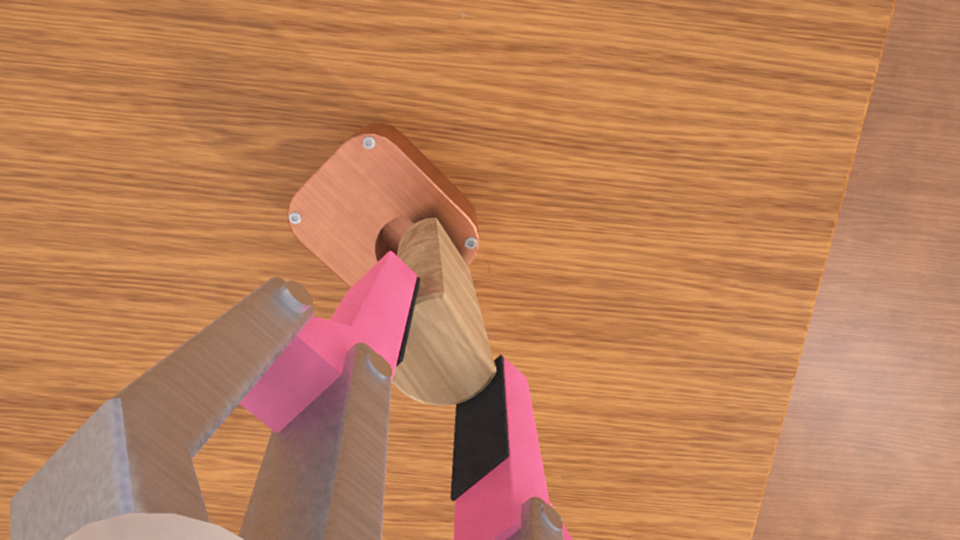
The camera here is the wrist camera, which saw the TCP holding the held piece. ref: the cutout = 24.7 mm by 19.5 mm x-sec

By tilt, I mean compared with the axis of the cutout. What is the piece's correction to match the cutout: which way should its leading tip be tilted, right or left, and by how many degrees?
Right, 2 degrees
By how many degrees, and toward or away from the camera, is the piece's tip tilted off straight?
6 degrees, away from the camera.
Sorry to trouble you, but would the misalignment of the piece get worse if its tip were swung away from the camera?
Yes
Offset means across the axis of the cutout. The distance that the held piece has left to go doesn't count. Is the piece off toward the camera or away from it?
toward
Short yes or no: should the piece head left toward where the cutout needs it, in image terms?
Yes
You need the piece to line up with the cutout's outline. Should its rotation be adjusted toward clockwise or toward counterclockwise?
It should be adjusted toward counterclockwise.
